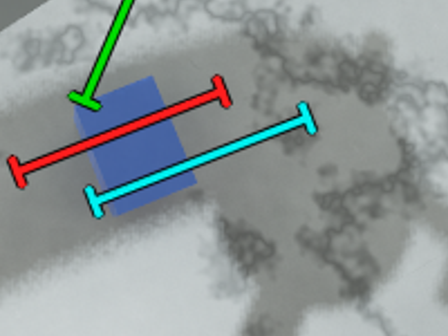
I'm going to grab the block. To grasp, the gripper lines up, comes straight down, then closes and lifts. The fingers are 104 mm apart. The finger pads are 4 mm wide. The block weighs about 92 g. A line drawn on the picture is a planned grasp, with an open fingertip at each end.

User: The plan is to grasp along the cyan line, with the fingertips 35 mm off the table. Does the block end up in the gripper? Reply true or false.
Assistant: false
